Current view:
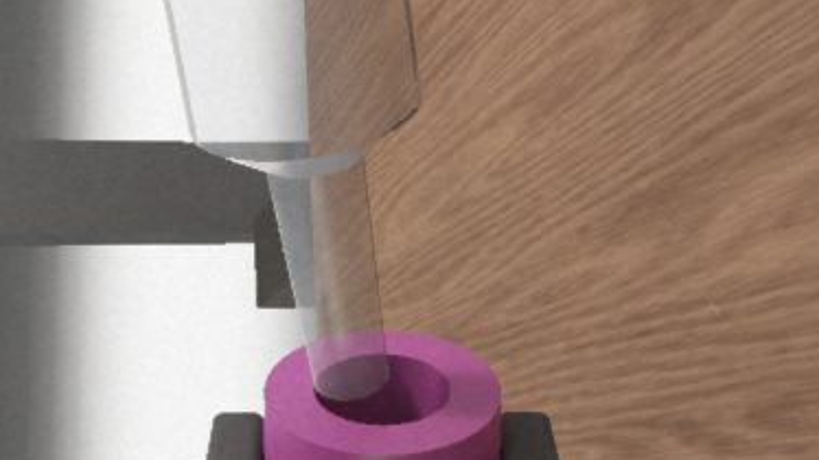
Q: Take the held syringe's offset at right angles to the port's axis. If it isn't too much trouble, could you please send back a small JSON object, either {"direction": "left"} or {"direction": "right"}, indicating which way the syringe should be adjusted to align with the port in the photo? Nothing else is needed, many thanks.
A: {"direction": "right"}
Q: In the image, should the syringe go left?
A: No
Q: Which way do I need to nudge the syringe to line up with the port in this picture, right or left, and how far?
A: Right, 1.9 mm
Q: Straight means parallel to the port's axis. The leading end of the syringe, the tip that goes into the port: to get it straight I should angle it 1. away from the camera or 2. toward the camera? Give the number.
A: 2
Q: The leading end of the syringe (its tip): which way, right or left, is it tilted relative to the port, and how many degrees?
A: Right, 8°
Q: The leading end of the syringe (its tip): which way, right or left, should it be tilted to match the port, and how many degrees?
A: Left, 8°
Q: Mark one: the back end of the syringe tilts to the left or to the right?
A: left
